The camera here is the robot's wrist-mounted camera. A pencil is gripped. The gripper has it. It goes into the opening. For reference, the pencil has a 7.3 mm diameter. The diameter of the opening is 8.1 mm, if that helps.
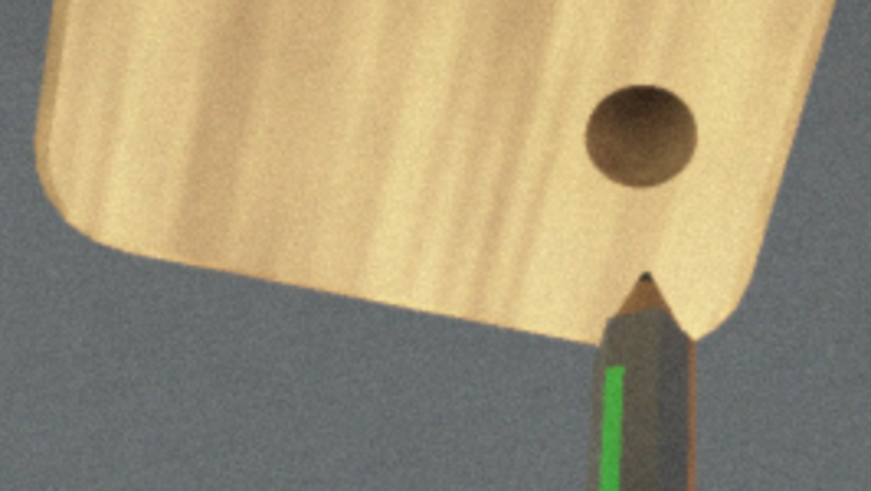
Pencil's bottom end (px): (646, 275)
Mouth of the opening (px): (641, 136)
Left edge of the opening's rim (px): (584, 140)
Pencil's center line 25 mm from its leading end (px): (641, 446)
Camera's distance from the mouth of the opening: 22.5 cm
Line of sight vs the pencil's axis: 26 degrees
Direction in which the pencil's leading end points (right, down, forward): [0.06, -0.58, 0.82]
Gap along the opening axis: 4.3 mm
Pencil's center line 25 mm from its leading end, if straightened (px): (655, 460)
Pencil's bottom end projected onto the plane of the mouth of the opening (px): (644, 247)

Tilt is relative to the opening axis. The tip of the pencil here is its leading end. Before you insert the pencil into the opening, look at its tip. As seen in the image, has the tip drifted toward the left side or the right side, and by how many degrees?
The right side, 2 degrees

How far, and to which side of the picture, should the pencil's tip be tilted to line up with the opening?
2° to the left

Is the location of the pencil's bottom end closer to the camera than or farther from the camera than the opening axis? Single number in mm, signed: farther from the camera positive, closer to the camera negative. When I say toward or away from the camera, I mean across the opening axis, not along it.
8.9

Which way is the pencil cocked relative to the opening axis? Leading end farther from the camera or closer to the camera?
Farther

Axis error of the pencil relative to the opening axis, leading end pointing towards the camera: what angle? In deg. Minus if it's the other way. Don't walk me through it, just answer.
-2
